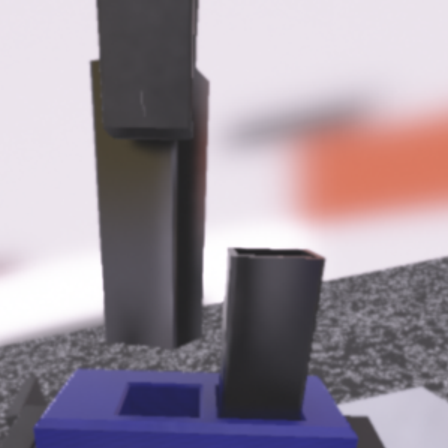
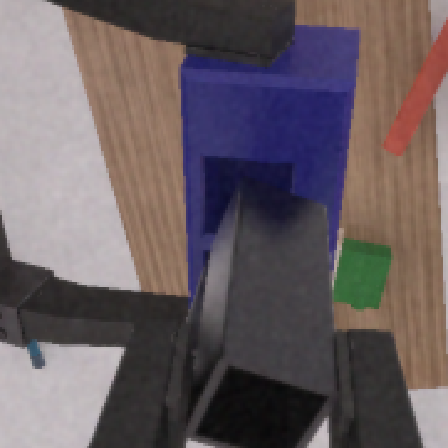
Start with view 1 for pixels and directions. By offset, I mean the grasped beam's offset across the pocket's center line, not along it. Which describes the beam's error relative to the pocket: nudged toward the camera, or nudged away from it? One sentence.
It's nudged away from the camera.
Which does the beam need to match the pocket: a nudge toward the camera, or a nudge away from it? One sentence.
It needs a nudge toward the camera.
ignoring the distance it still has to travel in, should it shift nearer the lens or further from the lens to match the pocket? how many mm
nearer the lens, 7 mm
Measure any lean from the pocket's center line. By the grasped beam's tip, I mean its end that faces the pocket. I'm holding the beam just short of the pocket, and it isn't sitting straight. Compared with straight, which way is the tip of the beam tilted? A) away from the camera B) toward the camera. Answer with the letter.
B
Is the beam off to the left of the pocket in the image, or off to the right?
It's off to the left.
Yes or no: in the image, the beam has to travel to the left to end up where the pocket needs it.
No
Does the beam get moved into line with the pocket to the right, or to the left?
right
